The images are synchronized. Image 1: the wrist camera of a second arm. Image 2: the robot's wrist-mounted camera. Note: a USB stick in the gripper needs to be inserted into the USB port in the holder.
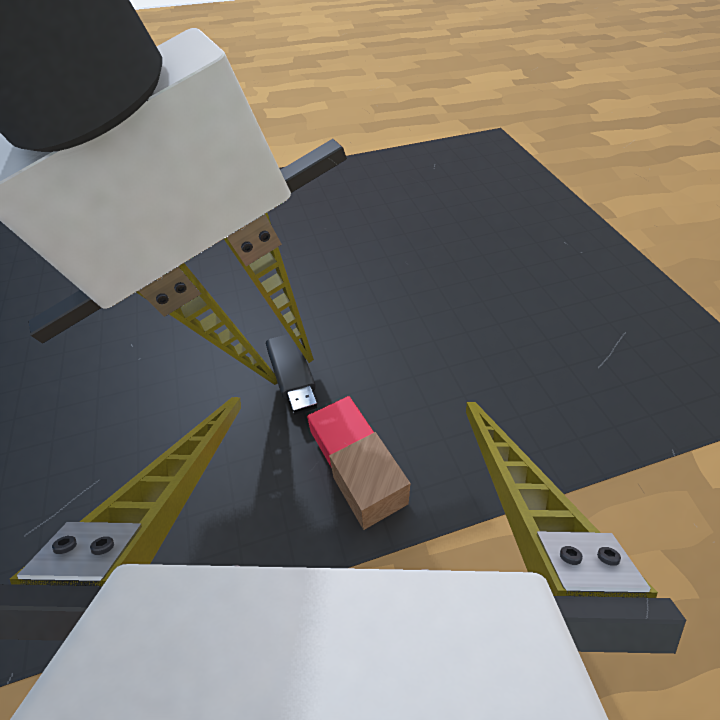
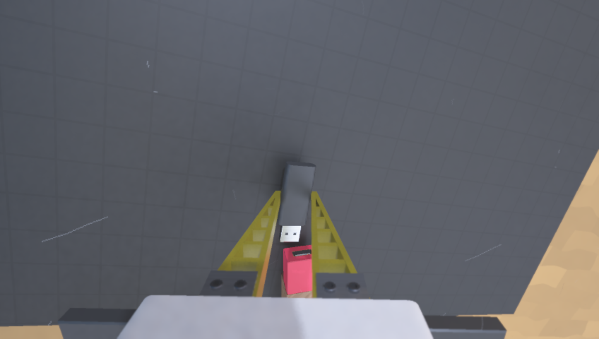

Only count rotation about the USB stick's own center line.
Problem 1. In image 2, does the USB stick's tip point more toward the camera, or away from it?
Away

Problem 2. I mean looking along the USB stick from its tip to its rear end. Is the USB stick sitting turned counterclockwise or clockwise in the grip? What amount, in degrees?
Clockwise, 17.4 deg

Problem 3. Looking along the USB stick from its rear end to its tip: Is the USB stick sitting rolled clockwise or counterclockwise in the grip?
Counterclockwise

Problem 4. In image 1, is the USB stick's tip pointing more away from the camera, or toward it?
Toward
